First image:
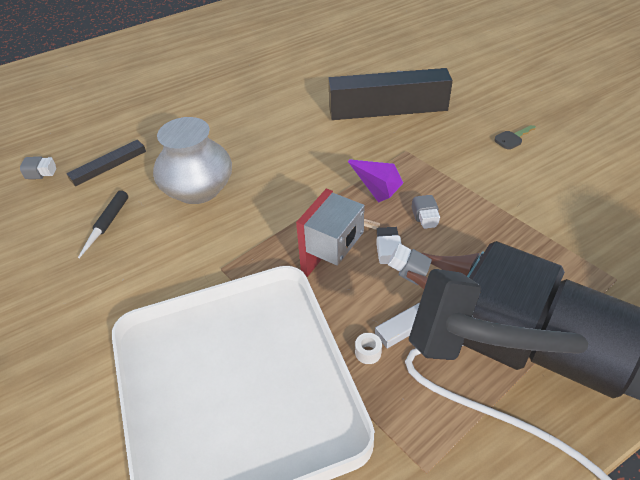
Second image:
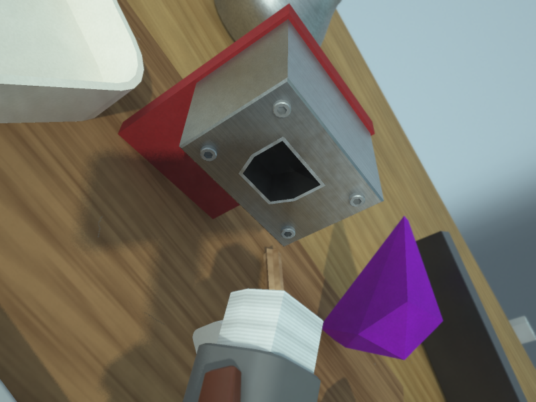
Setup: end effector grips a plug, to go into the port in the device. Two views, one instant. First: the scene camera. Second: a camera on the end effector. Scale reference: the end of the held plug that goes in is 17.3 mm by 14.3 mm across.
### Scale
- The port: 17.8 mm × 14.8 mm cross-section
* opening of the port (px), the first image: [350, 237]
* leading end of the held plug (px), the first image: [393, 255]
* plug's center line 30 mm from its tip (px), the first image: [424, 272]
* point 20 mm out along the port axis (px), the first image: [371, 245]
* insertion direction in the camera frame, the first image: [-0.85, -0.36, 0.38]
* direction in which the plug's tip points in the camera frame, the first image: [-0.88, -0.48, 0.00]
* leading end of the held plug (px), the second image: [274, 303]
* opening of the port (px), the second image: [279, 175]
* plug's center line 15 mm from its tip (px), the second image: [257, 378]
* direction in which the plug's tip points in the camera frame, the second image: [0.23, -0.87, 0.44]
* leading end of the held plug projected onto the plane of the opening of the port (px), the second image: [278, 176]
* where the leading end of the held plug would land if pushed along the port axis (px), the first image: [350, 237]
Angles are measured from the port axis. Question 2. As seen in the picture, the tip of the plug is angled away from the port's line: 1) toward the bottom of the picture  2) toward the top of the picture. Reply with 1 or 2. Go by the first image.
2
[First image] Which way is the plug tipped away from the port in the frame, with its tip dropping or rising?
rising
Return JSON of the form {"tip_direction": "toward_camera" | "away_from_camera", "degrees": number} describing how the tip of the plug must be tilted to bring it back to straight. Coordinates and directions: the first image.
{"tip_direction": "away_from_camera", "degrees": 22}
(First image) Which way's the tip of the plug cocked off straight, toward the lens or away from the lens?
Toward
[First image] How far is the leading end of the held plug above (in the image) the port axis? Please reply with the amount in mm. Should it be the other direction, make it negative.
0
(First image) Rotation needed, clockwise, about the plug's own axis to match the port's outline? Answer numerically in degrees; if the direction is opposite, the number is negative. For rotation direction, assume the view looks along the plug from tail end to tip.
-8
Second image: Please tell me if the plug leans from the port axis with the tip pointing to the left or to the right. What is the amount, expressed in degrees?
right, 11°
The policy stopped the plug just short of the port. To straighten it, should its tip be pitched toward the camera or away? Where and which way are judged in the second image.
Its tip should be pitched away from the camera.
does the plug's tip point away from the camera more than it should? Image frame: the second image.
no
